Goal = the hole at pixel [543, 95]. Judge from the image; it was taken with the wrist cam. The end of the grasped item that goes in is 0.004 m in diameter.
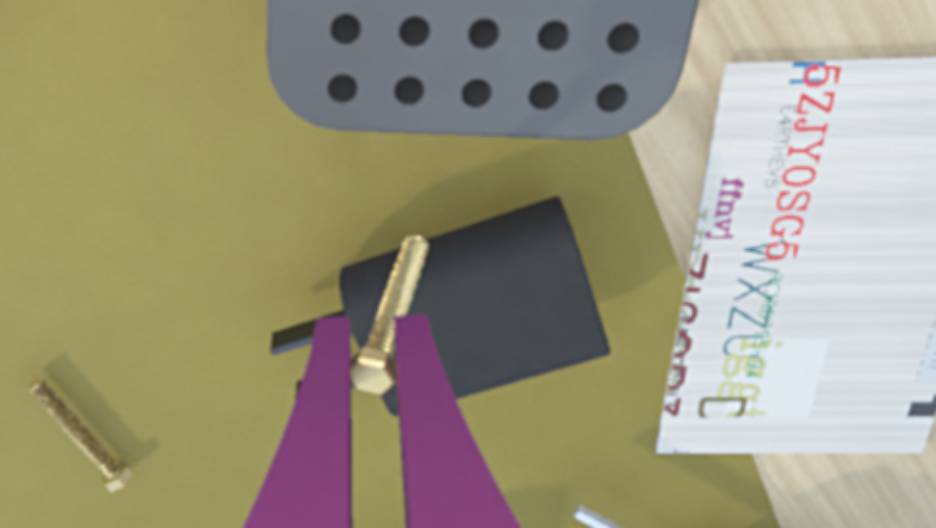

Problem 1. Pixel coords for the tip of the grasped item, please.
(416, 244)
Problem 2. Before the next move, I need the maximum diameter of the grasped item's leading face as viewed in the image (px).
24 px
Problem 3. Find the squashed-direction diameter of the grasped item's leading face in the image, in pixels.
18 px
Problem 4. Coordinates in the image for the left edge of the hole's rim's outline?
(528, 99)
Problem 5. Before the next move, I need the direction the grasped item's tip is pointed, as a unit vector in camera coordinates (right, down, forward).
[0.31, -0.64, 0.71]
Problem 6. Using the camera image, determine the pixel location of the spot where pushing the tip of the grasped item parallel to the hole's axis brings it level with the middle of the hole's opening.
(413, 223)
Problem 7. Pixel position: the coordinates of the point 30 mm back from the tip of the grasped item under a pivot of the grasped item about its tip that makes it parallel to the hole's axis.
(428, 350)
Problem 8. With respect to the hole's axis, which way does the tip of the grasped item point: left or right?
Right
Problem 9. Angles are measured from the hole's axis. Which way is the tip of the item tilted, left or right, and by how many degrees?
Right, 16.9 degrees
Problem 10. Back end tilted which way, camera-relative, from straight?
Away from the camera.
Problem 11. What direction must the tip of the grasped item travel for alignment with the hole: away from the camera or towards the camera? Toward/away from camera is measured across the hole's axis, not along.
Towards
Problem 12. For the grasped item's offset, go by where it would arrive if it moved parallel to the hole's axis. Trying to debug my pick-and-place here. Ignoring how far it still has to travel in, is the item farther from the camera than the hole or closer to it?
Farther
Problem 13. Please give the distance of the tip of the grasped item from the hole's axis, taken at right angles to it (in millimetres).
29.4 mm
